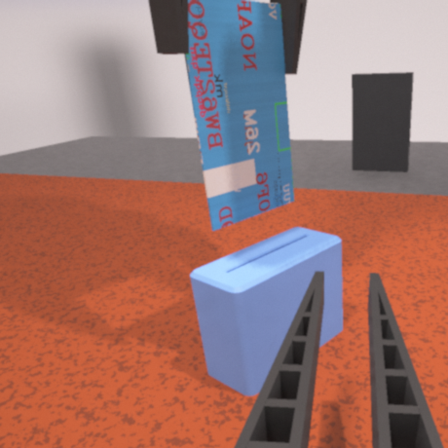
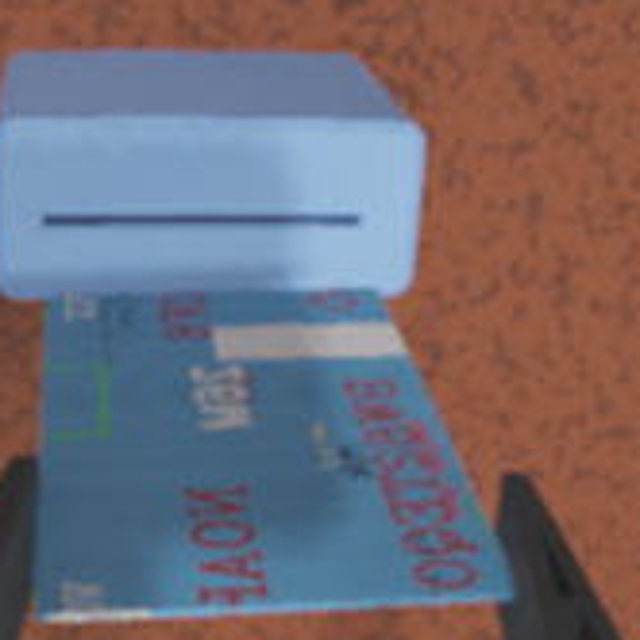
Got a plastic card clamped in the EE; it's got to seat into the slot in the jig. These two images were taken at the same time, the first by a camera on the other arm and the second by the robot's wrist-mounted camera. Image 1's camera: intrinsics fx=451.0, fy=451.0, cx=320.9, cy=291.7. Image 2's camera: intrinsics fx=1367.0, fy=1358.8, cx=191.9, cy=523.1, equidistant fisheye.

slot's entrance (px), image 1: (270, 251)
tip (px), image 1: (256, 214)
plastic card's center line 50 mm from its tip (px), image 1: (244, 99)
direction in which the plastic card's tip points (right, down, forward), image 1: [0.04, 0.89, 0.45]
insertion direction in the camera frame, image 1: [0.03, 0.89, 0.46]
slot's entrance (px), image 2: (202, 220)
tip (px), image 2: (212, 292)
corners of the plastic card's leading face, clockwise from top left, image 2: (54, 295), (367, 287), (367, 292), (54, 300)
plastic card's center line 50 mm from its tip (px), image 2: (246, 444)
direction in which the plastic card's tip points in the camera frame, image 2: [-0.08, -0.55, 0.83]
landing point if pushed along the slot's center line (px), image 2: (202, 255)
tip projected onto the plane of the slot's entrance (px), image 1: (260, 248)

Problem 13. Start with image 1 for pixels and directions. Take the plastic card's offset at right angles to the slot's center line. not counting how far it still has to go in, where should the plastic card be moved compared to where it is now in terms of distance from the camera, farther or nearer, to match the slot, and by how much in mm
nearer, 4.6 mm

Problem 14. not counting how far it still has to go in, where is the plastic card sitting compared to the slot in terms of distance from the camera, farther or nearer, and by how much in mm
farther, 4.6 mm

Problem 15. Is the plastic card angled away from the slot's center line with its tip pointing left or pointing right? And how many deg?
0 degrees

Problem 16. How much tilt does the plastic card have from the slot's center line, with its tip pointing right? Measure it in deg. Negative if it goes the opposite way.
0

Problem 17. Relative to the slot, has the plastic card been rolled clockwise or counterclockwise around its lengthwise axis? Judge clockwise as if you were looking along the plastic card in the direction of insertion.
counterclockwise
